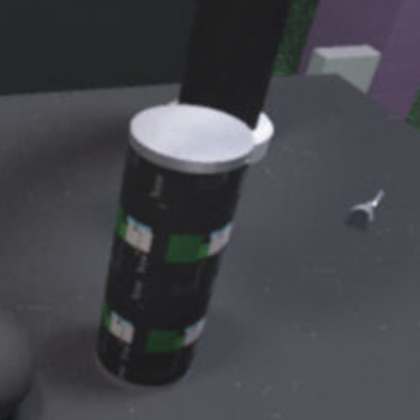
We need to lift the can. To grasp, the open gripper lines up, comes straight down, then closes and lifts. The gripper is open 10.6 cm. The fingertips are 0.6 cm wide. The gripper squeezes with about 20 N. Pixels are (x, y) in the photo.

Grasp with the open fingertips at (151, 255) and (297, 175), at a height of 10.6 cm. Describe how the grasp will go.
A finger catches its edge, and pushes it aside.
